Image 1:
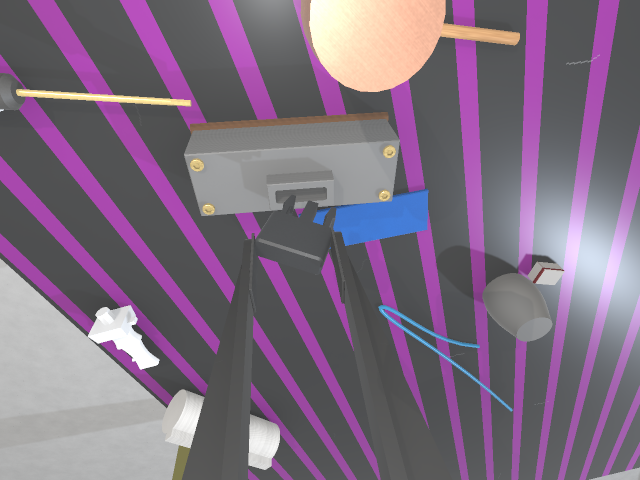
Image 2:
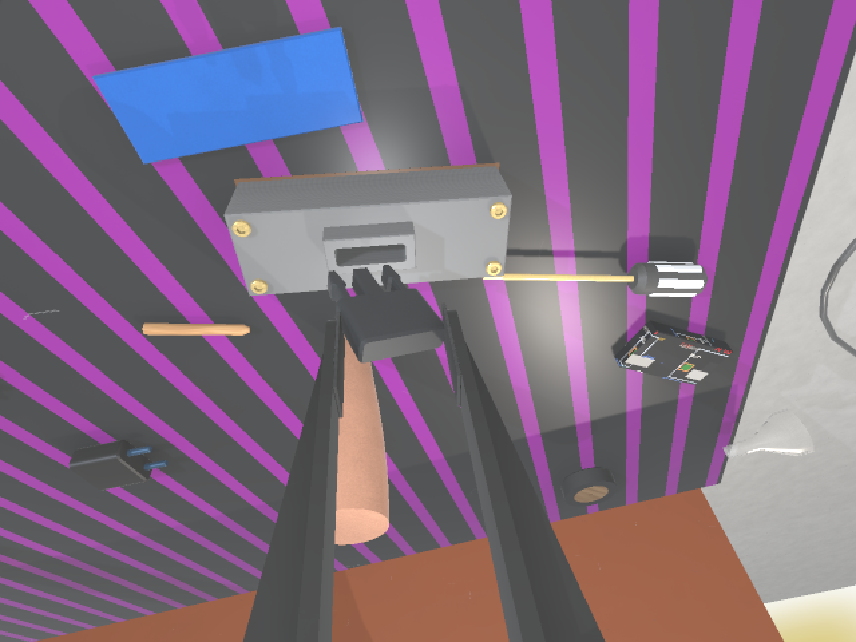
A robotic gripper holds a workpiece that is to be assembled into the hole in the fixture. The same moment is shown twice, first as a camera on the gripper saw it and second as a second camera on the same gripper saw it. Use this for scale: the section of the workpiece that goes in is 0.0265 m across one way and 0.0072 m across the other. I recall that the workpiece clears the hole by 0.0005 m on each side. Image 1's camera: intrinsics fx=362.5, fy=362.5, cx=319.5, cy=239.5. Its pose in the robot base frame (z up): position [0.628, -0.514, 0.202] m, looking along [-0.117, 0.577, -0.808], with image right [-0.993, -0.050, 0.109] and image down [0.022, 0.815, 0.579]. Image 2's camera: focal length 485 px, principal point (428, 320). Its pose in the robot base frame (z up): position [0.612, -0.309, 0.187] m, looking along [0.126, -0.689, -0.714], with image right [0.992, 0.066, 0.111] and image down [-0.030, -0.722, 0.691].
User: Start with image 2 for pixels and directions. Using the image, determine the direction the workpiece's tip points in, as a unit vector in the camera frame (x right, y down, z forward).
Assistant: [-0.45, -0.60, 0.66]

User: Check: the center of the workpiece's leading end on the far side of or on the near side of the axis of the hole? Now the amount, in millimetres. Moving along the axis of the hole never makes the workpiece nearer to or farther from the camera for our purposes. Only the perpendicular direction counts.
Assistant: far side, 1.1 mm

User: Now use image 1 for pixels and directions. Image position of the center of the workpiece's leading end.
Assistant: (312, 207)

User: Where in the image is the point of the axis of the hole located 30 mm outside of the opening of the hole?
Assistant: (306, 230)

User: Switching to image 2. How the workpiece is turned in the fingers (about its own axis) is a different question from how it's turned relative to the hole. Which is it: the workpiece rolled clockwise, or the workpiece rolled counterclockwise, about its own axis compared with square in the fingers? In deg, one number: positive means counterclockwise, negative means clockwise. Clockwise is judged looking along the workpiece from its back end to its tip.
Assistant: -12

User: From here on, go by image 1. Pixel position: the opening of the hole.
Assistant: (301, 195)

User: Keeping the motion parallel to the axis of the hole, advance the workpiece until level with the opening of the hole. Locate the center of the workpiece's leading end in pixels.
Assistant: (310, 193)

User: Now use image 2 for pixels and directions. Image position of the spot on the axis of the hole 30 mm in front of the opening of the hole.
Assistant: (372, 302)

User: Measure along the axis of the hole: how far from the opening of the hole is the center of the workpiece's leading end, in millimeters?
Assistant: 12.4 mm

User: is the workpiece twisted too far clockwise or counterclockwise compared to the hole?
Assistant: clockwise

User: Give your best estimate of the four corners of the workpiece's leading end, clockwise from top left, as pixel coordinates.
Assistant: (328, 271), (389, 264), (386, 280), (327, 287)

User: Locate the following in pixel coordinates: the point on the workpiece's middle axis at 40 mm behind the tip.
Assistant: (404, 343)

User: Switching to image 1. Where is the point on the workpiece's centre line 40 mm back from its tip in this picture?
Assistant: (287, 256)

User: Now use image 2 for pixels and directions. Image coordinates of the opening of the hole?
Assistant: (370, 255)

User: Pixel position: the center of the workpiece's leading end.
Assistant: (358, 275)

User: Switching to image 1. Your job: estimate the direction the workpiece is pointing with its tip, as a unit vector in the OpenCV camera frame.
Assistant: [0.25, -0.59, 0.77]

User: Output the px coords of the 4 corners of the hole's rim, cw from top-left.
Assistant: (274, 190), (327, 186), (327, 199), (276, 203)

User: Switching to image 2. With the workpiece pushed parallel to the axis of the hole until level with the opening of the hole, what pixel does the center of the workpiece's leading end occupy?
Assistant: (358, 257)
